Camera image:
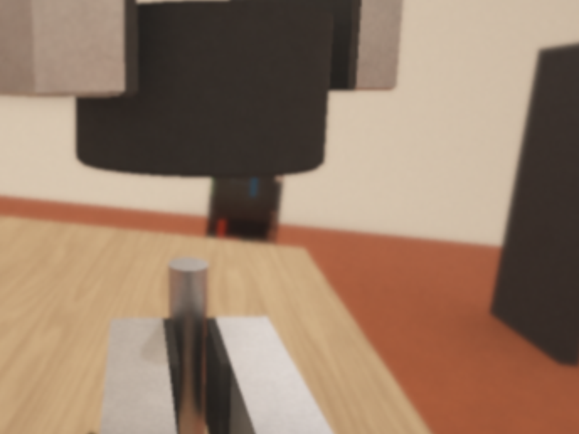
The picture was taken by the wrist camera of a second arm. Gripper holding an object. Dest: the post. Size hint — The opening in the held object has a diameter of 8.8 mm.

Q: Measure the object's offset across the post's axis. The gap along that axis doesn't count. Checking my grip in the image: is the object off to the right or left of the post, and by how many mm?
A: Right, 1.3 mm
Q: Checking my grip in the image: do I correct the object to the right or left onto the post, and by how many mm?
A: Left, 1.3 mm
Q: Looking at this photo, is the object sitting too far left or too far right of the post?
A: It's sitting too far right.
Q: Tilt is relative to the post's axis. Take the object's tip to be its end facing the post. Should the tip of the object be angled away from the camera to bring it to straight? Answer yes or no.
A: yes
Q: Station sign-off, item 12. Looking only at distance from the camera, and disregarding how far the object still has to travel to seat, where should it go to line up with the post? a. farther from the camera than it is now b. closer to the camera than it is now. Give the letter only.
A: a
